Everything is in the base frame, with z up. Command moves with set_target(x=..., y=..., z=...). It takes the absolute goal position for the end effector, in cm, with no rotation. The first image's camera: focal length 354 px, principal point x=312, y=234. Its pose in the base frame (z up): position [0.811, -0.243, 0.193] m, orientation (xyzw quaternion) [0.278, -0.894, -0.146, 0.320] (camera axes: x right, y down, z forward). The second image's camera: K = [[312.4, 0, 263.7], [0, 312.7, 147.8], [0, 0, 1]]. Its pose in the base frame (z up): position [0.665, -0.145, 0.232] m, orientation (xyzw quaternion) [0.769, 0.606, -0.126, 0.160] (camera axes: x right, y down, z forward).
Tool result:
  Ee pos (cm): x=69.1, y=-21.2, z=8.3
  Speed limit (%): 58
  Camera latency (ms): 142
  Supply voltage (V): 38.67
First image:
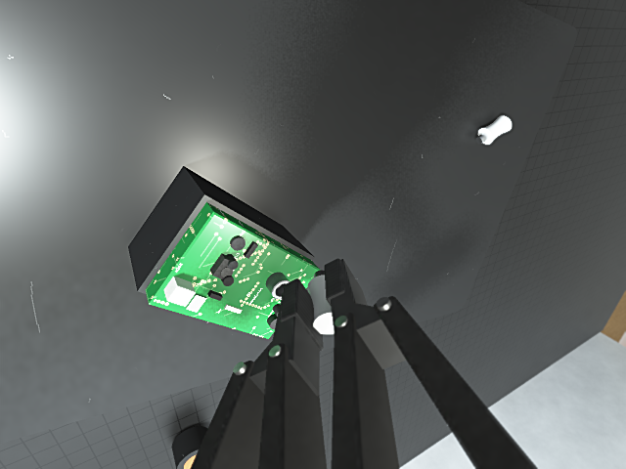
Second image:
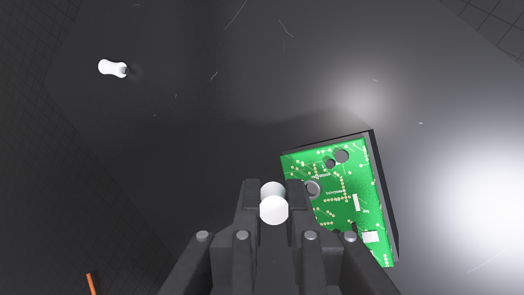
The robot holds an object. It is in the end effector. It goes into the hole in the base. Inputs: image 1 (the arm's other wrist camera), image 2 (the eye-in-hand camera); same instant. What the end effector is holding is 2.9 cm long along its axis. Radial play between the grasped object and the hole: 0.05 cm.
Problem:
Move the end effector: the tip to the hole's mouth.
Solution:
set_target(x=69.6, y=-19.4, z=7.4)
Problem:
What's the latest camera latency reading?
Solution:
142 ms
